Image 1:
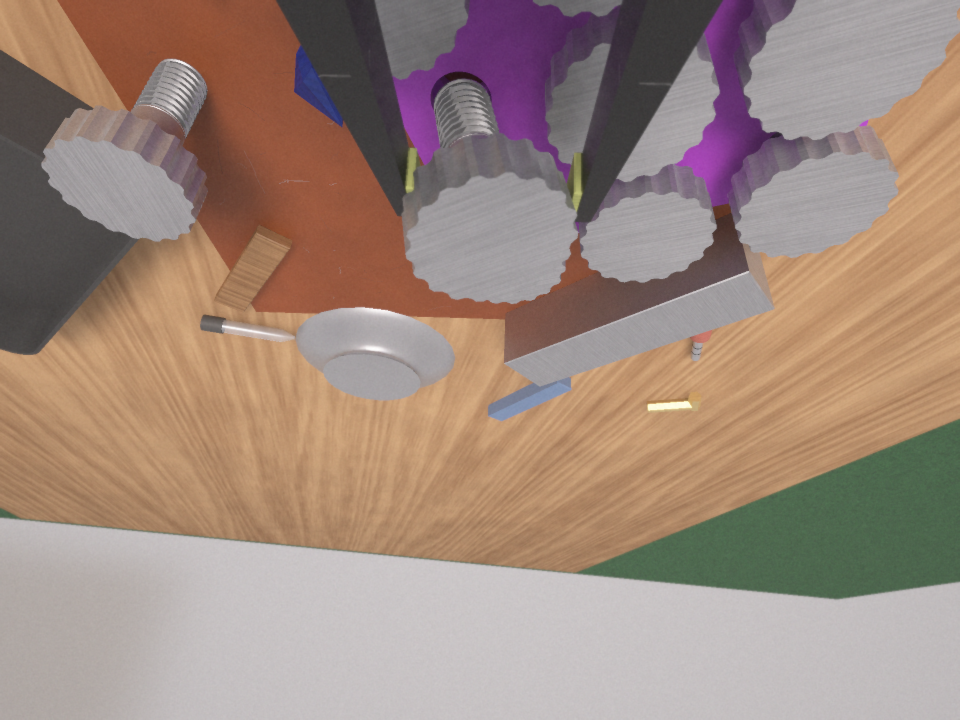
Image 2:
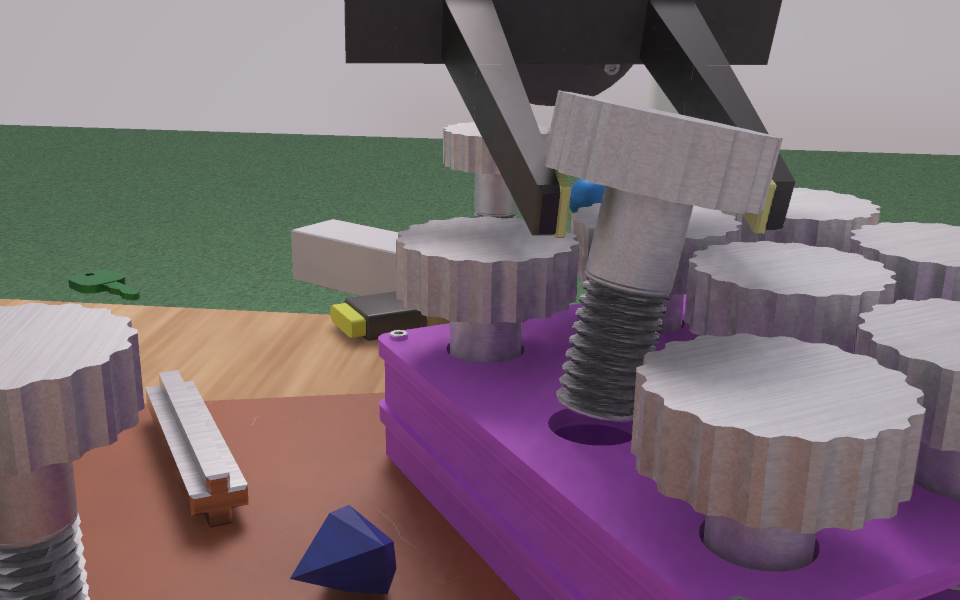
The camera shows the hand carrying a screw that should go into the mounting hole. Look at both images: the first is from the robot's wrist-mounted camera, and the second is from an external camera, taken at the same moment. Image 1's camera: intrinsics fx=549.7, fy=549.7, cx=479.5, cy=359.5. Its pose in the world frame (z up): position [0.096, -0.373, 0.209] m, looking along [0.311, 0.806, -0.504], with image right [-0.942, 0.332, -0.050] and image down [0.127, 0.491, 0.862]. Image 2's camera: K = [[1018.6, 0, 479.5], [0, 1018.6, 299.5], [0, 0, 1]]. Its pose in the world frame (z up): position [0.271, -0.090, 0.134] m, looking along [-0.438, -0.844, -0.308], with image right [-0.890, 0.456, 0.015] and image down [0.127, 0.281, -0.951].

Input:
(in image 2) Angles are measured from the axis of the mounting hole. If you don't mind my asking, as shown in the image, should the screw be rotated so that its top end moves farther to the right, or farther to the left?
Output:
Its top end should move 10° farther to the left.
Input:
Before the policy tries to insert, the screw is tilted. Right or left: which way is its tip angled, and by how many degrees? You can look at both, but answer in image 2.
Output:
Left, 10 degrees
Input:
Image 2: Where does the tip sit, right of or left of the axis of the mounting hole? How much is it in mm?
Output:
0 mm
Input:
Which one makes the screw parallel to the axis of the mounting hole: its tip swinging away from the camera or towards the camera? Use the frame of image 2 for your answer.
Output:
away
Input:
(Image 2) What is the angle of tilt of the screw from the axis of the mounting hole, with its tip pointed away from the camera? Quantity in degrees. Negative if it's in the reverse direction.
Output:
-6
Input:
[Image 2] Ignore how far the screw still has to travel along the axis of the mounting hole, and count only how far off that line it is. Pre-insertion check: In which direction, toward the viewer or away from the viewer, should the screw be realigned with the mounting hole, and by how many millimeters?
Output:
Toward the viewer, 1 mm
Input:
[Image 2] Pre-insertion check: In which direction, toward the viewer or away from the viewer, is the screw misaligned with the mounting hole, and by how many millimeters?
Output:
Away from the viewer, 1 mm
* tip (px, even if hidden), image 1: [462, 105]
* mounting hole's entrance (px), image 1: [461, 100]
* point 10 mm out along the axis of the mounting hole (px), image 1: [459, 119]
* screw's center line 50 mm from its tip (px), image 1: [483, 204]
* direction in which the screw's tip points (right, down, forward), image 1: [-0.14, -0.83, 0.54]
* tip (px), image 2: [597, 407]
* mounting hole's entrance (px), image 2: [595, 424]
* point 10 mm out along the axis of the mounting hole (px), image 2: [597, 384]
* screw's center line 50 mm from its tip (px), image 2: [649, 192]
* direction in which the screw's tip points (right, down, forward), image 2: [-0.20, 0.95, 0.23]
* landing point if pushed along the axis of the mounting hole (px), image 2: [596, 422]
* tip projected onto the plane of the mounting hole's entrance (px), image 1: [462, 98]
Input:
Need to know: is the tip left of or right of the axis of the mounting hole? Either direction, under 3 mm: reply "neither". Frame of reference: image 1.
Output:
neither
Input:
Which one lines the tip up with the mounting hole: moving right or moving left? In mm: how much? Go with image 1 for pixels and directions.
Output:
0 mm
